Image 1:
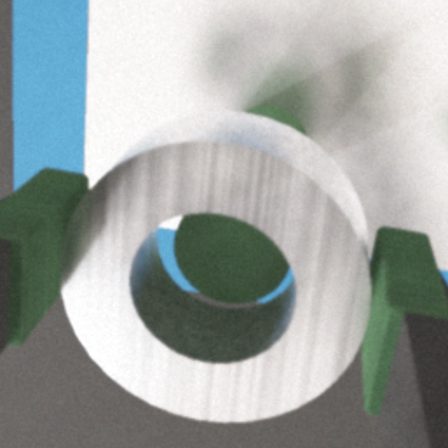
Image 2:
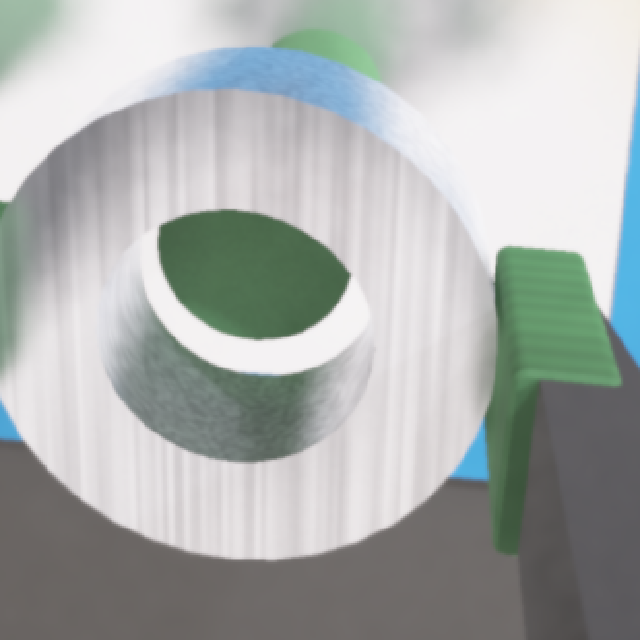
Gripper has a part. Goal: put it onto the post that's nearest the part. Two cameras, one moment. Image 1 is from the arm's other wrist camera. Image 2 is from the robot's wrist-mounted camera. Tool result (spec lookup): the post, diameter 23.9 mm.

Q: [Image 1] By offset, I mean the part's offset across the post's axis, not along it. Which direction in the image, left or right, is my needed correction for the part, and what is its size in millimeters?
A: Right, 1.0 mm
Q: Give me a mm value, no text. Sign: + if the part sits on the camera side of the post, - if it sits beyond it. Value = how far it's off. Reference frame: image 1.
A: 1.6
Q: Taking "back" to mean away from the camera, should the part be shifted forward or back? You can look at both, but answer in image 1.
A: back
